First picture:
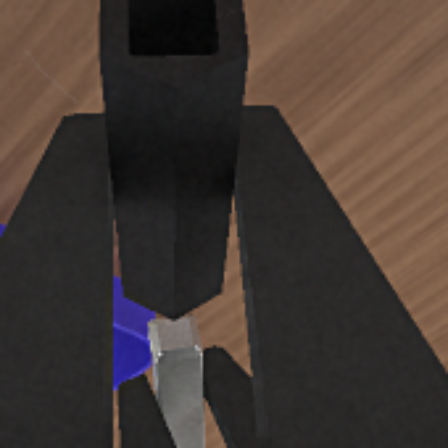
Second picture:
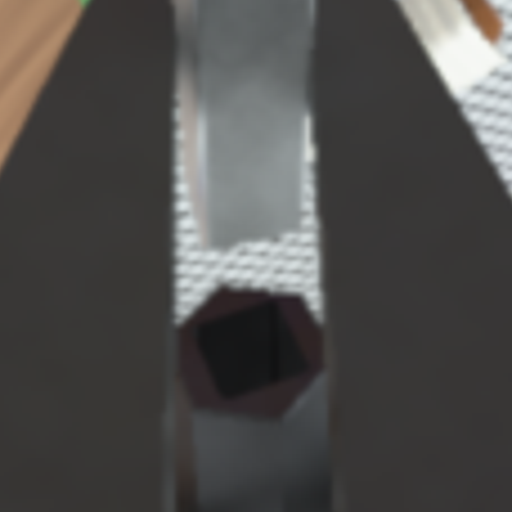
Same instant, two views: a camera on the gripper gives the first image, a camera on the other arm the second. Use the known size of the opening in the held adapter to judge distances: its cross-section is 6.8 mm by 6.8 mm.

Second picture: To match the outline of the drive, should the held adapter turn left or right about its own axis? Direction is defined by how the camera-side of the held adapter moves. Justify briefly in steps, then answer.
Across its leading end, its midline runs from (176, 374) to (321, 323)
Matched to the drive, that would run from (173, 365) to (324, 331)
So it's rolled about 7° right
Answer: left
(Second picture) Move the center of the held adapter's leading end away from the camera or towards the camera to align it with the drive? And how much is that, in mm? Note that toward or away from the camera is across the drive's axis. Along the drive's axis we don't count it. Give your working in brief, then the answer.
The second picture: leading end at (249, 348), drive at (242, 207)
The first picture: leading end at (171, 270), drive at (174, 333)
Let g be the gap along the axis, d the offset away from the second picture's camera, and s the offset to the right in the second picture
s ≈ 0.4 mm
In the second picture it looks 9.9 mm out along the axis: 0.53 g - 0.85 d = 9.9
In the first picture it looks 7.1 mm out along the axis: 0.5 g + 0.81 d - 0.3 s = 7.1
Solving: g = 16.6 mm, d = -1.3 mm
Answer: 1.3 mm away
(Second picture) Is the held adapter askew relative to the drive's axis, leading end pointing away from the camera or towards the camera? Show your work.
Leading end at (249, 348)
20 mm back along its center line: (253, 491)
If it were straight, that would be at (250, 462)
The difference has a component of 29.6 px towards the camera
At about 12.05 px/mm, that's 29.6 / 12.05 = 2.5 mm
Its rear end leans asin(2.5 / 20) = 7° that way, so its leading end points away from the camera
Answer: away
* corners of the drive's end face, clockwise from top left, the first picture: (151, 319), (191, 313), (198, 348), (157, 355)
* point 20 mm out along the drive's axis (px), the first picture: (169, 242)
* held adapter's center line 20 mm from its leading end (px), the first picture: (172, 172)
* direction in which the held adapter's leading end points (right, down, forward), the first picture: [-0.01, 0.58, 0.81]
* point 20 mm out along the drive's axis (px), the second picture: (244, 354)
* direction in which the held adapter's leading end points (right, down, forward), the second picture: [-0.01, -0.74, -0.68]
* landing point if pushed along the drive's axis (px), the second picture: (249, 226)
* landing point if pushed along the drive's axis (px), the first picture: (176, 343)
